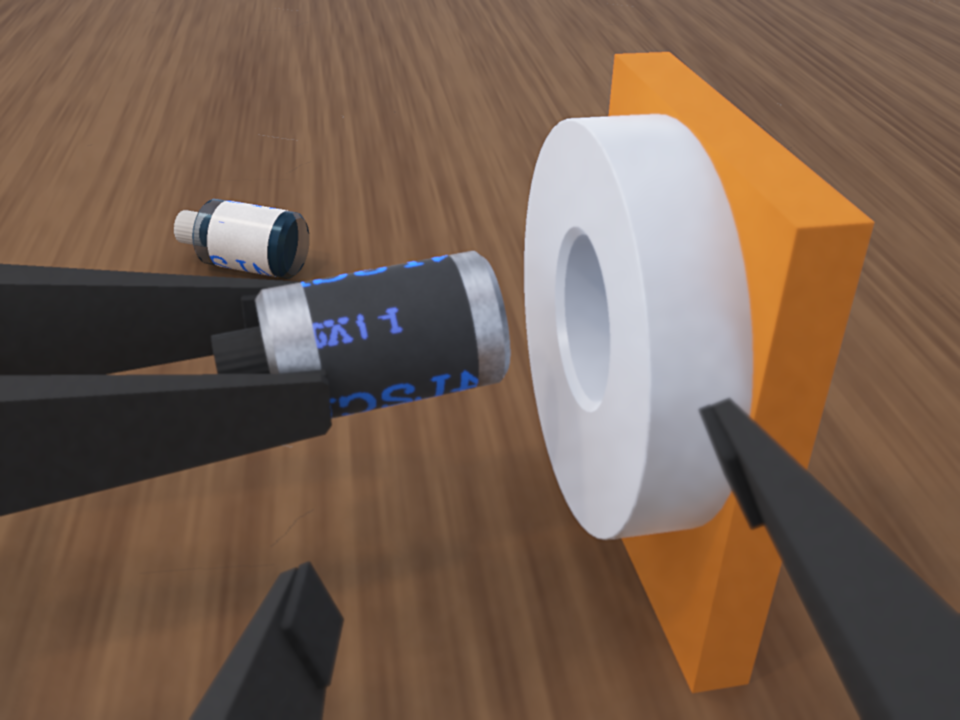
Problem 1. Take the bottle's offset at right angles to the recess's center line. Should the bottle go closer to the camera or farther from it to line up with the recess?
Closer
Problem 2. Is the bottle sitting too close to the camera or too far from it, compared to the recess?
Too far
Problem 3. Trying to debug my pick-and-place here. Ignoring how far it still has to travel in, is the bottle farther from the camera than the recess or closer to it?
Farther
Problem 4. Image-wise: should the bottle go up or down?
Down
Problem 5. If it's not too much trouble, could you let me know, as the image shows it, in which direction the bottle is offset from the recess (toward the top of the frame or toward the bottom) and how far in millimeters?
Toward the top of the frame, 2.9 mm
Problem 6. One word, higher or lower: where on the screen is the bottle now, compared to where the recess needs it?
higher
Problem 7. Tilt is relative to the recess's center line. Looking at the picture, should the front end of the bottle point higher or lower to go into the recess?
lower
